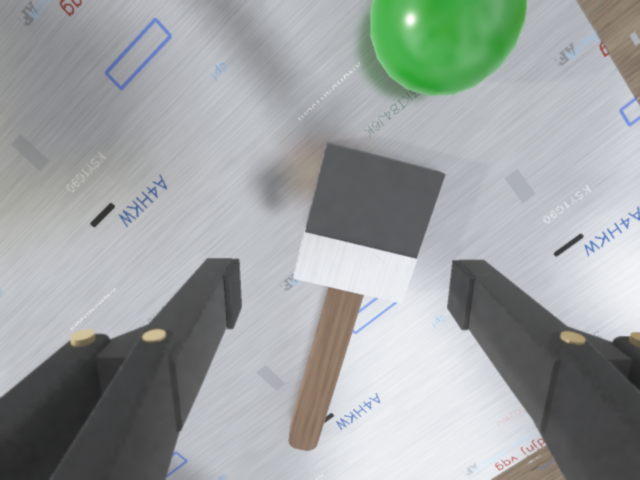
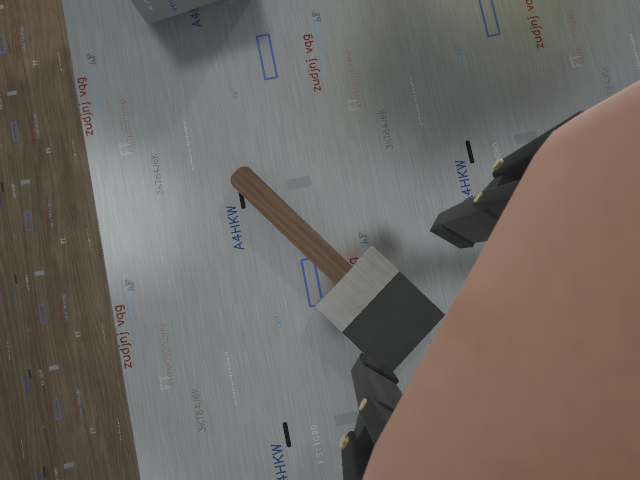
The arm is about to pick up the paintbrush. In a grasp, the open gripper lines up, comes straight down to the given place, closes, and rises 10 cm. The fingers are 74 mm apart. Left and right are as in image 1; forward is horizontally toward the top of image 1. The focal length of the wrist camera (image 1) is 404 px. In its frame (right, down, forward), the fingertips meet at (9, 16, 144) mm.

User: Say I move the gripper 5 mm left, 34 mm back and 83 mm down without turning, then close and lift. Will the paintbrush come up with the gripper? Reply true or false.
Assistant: false

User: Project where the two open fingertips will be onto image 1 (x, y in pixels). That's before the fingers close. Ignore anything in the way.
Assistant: (262, 279) and (390, 280)

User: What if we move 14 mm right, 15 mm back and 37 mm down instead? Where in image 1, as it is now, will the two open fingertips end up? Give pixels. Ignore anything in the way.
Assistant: (287, 281) and (450, 282)

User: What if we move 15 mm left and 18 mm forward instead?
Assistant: (193, 234) and (409, 236)

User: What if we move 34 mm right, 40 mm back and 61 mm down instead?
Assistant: (330, 306) and (470, 307)

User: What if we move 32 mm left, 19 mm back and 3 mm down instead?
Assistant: (160, 326) and (358, 327)
